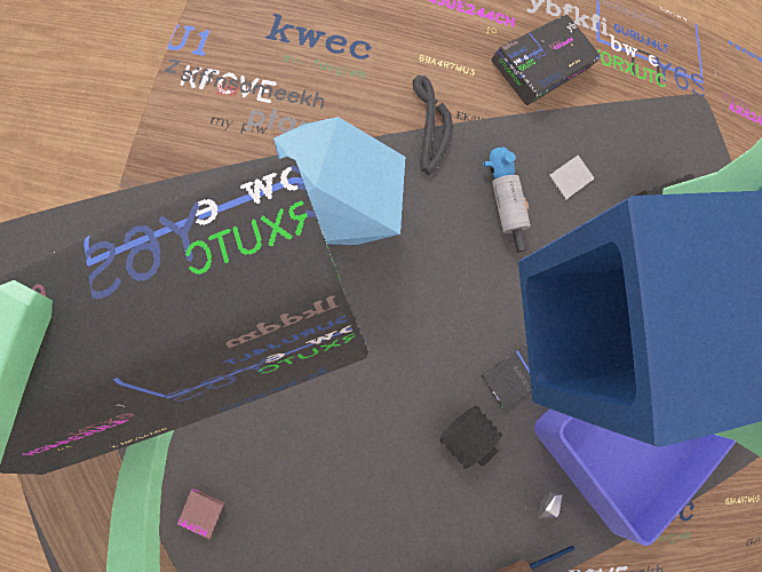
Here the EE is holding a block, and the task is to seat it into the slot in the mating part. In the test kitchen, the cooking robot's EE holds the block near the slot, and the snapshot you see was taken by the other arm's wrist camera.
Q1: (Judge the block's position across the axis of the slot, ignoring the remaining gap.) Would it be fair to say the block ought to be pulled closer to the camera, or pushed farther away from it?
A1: pulled
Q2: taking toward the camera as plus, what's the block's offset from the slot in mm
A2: -1.3 mm
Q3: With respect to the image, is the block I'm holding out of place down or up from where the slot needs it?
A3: up
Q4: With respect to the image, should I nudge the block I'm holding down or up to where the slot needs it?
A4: down
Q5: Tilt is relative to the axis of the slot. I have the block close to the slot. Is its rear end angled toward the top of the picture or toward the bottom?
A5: Bottom
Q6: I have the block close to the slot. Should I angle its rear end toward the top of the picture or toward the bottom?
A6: Top
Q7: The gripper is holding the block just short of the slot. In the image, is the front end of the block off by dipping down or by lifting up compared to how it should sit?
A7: up
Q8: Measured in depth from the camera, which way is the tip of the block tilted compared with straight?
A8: Away from the camera
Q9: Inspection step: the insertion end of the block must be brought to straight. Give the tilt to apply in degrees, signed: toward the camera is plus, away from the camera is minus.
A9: 2°
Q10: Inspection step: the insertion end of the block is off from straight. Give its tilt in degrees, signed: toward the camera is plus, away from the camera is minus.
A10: -2°
